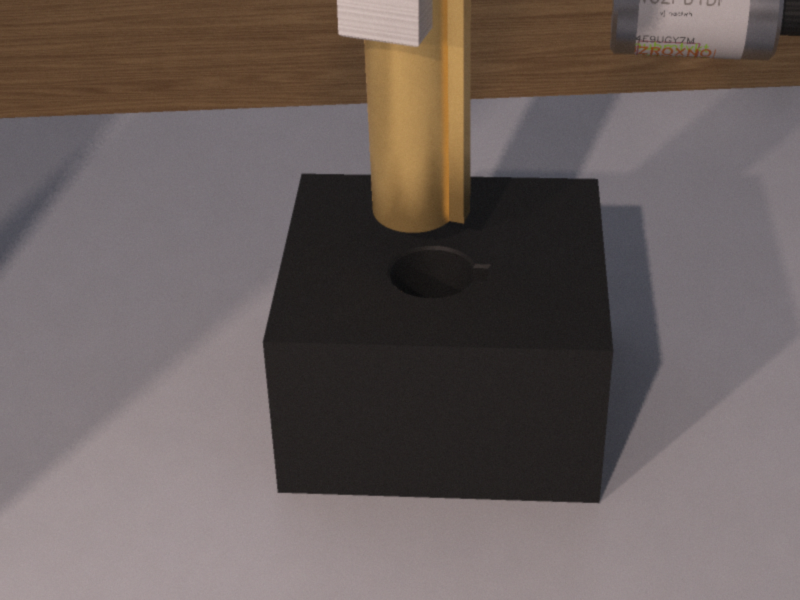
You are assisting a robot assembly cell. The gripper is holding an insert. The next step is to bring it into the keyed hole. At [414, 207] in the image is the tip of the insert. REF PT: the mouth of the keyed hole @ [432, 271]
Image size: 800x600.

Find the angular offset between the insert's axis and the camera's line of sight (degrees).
55 degrees

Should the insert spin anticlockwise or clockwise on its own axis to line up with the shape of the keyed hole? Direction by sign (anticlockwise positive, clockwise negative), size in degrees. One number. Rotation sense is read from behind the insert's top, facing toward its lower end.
+16

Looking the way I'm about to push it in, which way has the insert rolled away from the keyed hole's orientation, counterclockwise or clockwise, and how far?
Clockwise, 16°.

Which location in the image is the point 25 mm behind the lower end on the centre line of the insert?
[412, 134]

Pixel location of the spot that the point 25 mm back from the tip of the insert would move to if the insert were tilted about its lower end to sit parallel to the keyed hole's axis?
[413, 132]

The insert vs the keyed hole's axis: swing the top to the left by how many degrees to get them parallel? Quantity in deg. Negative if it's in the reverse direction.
-1

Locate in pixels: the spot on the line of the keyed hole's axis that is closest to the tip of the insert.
[431, 230]

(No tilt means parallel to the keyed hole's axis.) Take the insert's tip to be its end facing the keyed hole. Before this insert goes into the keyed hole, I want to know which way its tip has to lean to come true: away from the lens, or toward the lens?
Toward the lens

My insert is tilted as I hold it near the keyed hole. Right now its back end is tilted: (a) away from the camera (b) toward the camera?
b

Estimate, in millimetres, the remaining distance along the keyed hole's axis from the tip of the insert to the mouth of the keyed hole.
14.3 mm

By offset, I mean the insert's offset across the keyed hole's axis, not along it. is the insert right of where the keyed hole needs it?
no

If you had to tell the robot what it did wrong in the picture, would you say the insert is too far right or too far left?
I'd say it's too far left.

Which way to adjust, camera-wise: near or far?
Near.

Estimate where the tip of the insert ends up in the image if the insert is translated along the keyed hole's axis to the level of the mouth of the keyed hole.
[414, 248]

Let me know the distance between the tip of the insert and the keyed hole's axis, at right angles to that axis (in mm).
12.7 mm
